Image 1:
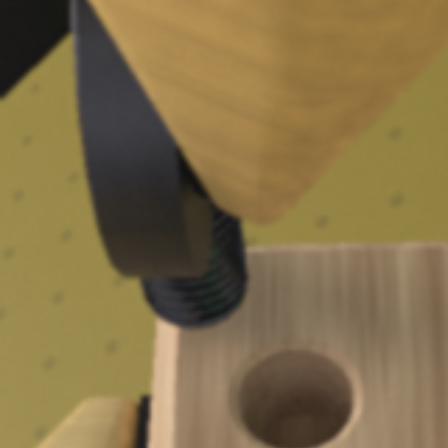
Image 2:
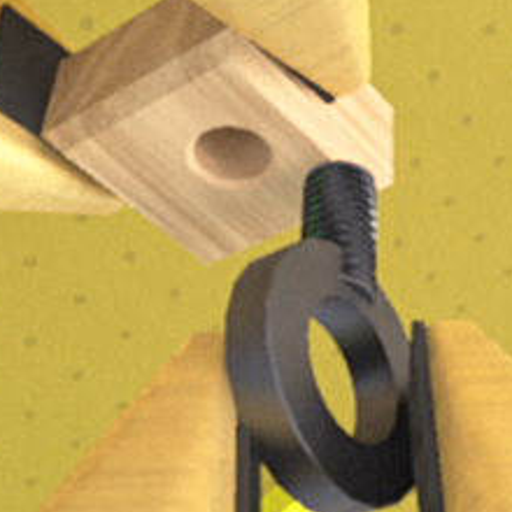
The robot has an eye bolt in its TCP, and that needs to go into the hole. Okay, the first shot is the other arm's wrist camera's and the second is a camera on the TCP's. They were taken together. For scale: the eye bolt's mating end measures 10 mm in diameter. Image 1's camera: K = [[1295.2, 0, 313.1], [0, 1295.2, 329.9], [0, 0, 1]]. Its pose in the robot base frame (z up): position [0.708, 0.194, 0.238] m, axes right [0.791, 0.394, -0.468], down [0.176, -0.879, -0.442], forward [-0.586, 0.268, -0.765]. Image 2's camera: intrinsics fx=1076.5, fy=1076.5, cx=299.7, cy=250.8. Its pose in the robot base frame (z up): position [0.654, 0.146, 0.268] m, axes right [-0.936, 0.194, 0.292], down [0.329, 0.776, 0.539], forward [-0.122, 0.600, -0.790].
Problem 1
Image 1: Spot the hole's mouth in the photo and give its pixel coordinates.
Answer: x=295, y=394
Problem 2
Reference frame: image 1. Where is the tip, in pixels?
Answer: x=196, y=286
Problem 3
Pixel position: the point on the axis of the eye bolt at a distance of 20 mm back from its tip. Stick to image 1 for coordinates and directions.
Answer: x=171, y=145
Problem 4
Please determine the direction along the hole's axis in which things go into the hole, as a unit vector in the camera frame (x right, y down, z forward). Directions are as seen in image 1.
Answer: [0.02, 0.54, 0.84]
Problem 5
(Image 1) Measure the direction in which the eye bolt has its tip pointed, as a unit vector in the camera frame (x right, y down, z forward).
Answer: [0.02, 0.54, 0.84]
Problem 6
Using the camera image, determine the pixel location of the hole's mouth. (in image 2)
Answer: x=231, y=158
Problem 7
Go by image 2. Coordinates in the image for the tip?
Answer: x=340, y=183
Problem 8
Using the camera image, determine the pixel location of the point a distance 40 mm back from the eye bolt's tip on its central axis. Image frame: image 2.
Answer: x=330, y=456
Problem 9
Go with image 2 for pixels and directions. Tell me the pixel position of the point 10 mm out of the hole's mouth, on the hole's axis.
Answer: x=224, y=217
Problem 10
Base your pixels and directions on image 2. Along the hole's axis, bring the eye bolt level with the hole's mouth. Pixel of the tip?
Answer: x=340, y=180
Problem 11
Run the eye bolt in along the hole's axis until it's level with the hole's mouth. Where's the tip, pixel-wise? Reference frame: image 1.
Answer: x=196, y=289
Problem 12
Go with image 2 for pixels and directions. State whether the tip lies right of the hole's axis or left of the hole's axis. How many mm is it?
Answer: right, 14.5 mm
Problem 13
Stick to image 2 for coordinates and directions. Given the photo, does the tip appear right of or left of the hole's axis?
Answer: right
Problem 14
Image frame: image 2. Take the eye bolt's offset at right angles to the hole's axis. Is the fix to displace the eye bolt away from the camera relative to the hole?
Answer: No
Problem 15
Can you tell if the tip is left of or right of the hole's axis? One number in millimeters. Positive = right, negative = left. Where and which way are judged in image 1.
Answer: -7.6
